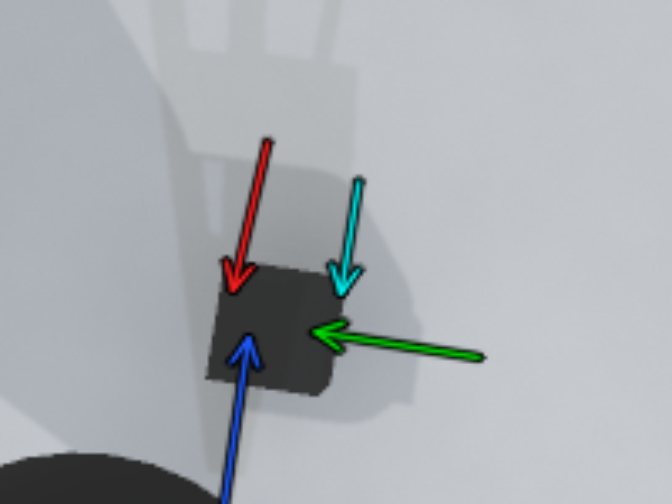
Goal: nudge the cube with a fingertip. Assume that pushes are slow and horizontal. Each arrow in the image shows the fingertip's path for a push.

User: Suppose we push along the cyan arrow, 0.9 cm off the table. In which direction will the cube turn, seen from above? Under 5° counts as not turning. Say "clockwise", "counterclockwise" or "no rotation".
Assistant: clockwise

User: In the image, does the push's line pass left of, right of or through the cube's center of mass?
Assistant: Right of it

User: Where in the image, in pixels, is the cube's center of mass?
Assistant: (278, 326)

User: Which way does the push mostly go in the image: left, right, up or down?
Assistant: down

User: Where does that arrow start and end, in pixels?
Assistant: From (358, 181) to (340, 293)
